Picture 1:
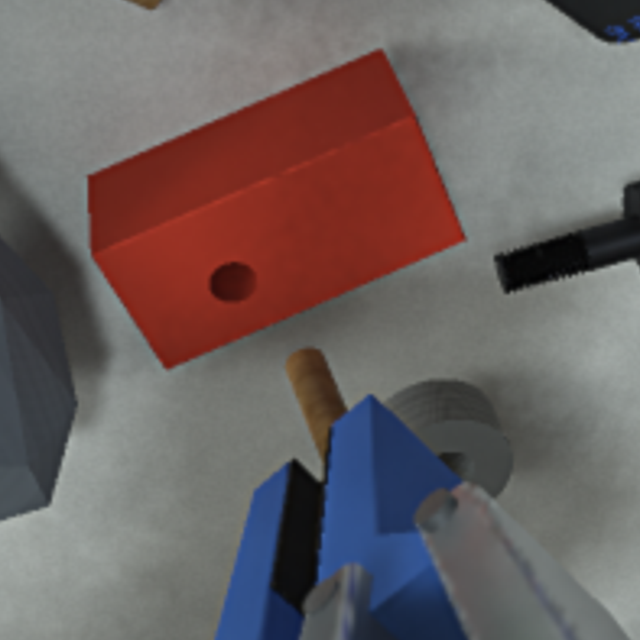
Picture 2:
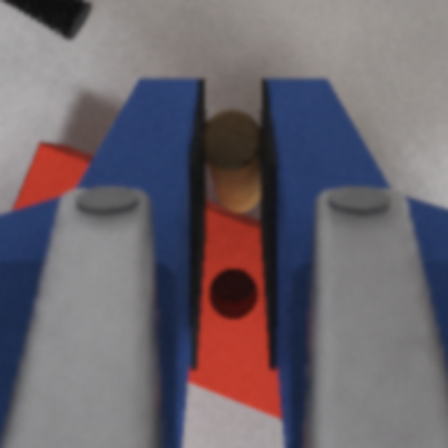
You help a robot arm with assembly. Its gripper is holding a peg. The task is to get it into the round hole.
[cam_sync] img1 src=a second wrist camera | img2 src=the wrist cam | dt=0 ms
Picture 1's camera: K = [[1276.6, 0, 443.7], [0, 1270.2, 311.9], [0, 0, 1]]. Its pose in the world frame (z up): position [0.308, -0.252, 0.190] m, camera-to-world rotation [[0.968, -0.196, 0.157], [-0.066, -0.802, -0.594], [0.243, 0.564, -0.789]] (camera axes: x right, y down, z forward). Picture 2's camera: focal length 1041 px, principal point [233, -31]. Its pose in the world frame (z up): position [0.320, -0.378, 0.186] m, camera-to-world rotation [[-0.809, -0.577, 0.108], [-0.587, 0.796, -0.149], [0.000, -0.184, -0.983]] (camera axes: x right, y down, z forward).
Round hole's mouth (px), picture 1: [233, 282]
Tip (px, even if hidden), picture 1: [304, 361]
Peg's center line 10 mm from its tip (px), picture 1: [321, 404]
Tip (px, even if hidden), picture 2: [239, 189]
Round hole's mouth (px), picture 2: [233, 293]
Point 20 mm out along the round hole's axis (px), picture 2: [233, 312]
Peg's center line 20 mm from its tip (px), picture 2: [236, 170]
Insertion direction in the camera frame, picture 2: [0.00, 0.18, 0.98]
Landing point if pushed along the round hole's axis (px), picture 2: [238, 188]
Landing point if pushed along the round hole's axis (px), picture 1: [298, 338]
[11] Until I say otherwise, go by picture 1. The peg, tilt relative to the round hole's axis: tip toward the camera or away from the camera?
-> Toward
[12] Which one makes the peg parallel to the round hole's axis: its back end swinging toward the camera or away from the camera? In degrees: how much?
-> 6.0° toward
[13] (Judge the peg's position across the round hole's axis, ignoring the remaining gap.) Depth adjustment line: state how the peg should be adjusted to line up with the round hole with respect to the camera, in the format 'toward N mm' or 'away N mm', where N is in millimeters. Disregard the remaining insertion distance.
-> toward 13 mm
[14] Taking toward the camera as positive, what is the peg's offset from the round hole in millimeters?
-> -13 mm
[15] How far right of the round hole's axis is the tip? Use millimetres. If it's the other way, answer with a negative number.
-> +8
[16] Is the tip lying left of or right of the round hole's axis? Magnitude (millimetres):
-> 8 mm right
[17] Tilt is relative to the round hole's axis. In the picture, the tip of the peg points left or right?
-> left
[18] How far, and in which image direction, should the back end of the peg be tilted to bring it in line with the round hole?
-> 5.6° to the left
